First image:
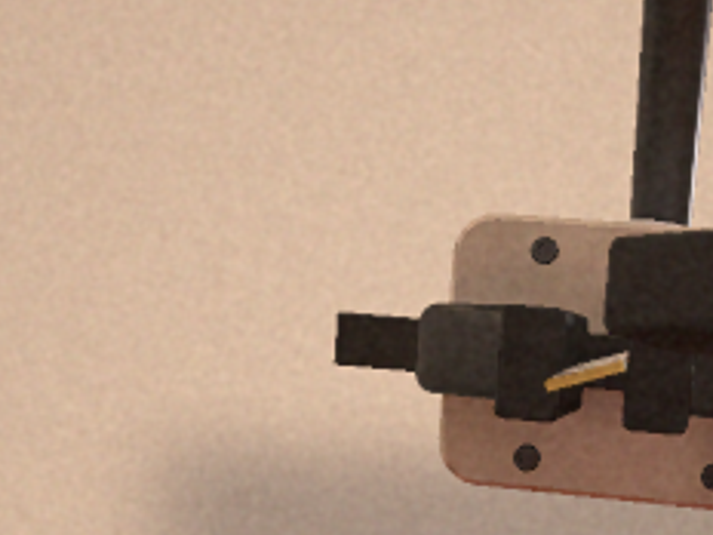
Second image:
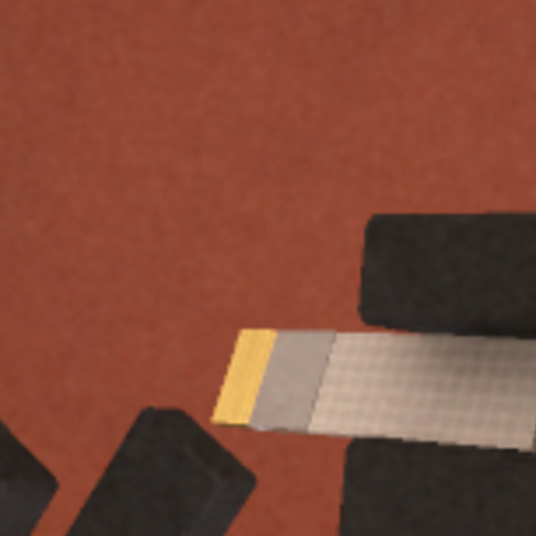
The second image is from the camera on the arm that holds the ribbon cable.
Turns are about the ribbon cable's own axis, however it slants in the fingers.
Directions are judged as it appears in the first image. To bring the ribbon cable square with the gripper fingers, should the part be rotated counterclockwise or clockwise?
clockwise

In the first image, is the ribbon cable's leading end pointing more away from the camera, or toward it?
toward

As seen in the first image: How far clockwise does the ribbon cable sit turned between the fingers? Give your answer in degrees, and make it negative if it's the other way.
-20
